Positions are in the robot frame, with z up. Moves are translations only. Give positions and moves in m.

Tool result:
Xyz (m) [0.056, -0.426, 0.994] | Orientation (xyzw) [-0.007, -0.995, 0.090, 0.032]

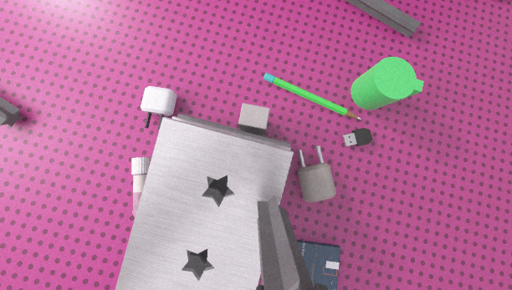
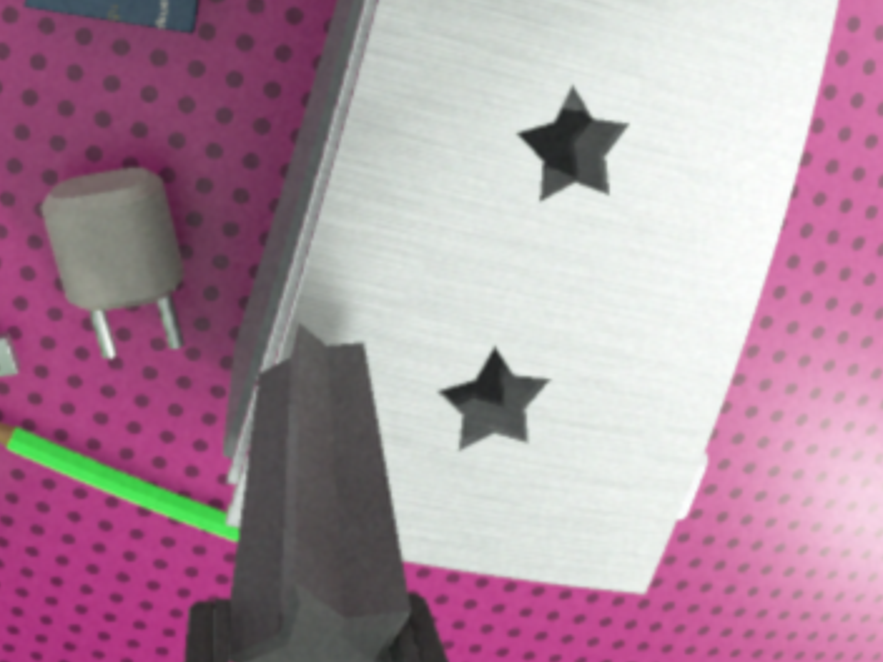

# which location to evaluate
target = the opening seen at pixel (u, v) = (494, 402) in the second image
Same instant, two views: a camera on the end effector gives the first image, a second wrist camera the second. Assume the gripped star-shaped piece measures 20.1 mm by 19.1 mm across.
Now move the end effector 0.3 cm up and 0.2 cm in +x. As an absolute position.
[0.058, -0.426, 0.997]
